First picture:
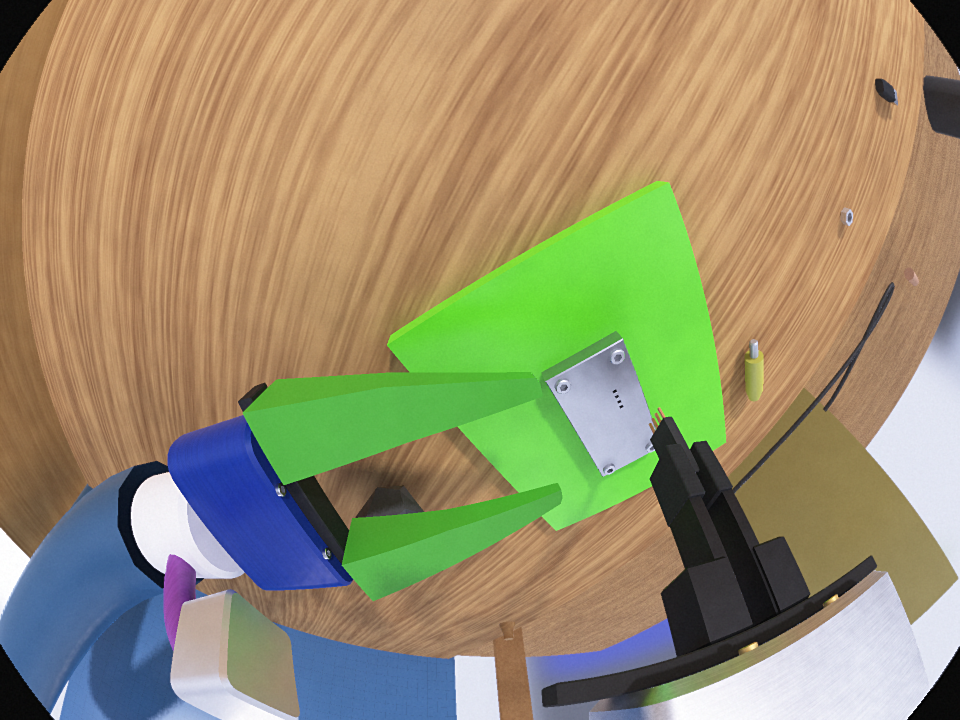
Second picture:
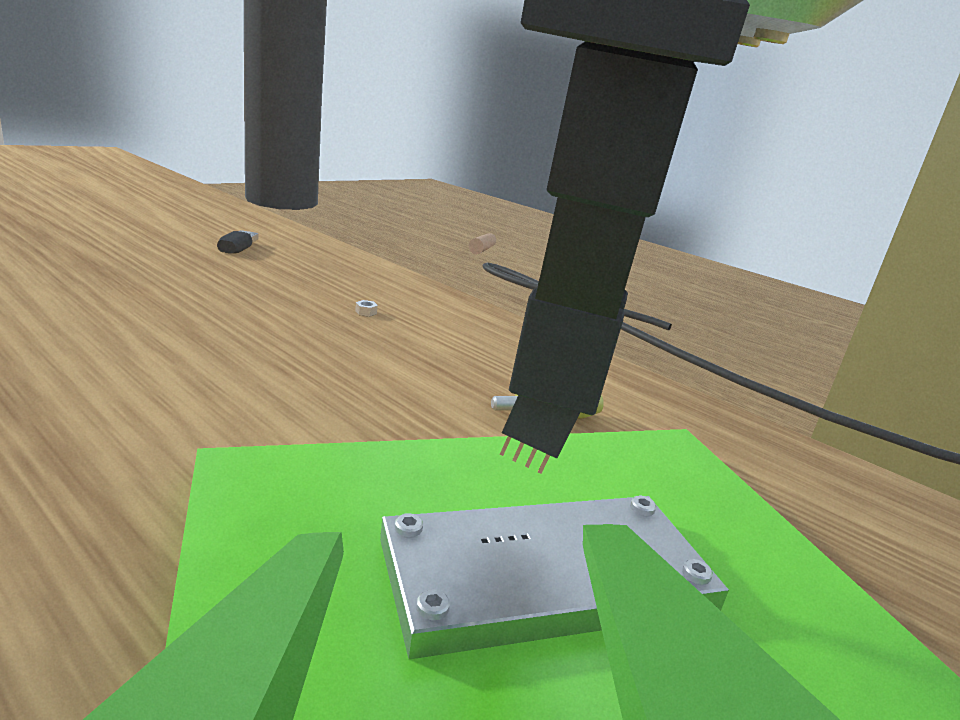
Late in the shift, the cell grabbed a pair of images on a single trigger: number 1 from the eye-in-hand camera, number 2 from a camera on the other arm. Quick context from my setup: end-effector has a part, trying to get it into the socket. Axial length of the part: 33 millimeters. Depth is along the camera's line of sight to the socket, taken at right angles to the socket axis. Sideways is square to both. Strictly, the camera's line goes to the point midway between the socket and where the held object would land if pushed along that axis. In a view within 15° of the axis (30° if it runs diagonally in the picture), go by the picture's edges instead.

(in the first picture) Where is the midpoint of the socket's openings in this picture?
(618,399)
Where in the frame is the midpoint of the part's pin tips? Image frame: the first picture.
(654,416)
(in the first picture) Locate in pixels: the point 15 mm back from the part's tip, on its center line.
(668,444)
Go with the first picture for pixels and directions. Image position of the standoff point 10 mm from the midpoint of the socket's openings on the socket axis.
(626,413)
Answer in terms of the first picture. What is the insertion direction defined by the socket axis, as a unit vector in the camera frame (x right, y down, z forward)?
[-0.06, -0.50, 0.87]
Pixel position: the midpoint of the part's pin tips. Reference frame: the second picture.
(520,463)
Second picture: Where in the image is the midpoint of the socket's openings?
(505,538)
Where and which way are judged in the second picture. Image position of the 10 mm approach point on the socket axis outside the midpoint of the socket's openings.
(511,505)
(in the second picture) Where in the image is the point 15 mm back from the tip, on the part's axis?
(543,414)
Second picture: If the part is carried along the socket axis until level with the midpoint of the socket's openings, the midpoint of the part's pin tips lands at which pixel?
(511,510)
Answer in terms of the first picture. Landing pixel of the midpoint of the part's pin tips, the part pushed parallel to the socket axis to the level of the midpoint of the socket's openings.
(640,396)
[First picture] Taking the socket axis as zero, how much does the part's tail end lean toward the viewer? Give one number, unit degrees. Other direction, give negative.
-12
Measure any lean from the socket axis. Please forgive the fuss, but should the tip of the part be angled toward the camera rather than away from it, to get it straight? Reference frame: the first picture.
No
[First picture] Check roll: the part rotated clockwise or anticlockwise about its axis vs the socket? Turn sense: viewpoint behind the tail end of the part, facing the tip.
Clockwise
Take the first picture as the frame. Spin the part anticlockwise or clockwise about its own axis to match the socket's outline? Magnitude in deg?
Anticlockwise, 32 deg
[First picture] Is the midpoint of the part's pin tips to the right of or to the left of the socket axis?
Right
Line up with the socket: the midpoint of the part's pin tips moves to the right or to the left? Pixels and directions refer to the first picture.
Left
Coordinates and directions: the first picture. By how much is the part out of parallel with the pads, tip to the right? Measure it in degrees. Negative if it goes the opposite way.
-7
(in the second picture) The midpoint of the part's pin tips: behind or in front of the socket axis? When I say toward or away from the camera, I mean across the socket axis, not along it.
Behind
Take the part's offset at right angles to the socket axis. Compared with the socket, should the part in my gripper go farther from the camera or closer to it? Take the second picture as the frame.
It should go closer to the camera.
